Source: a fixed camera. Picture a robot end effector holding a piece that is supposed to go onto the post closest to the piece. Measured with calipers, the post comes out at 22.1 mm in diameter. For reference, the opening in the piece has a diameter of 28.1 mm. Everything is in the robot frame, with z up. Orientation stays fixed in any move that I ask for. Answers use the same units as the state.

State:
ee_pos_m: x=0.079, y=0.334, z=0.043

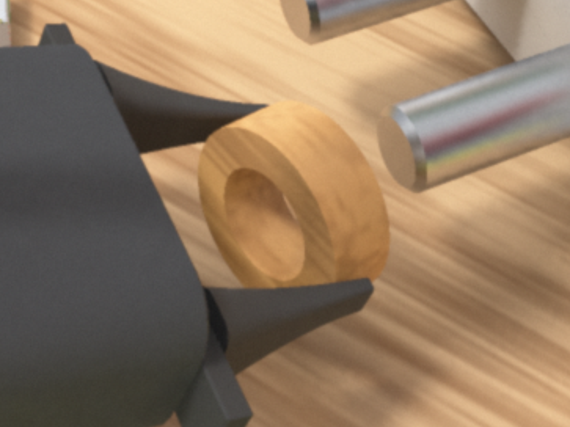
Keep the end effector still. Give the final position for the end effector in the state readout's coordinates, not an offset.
x=0.079, y=0.334, z=0.043
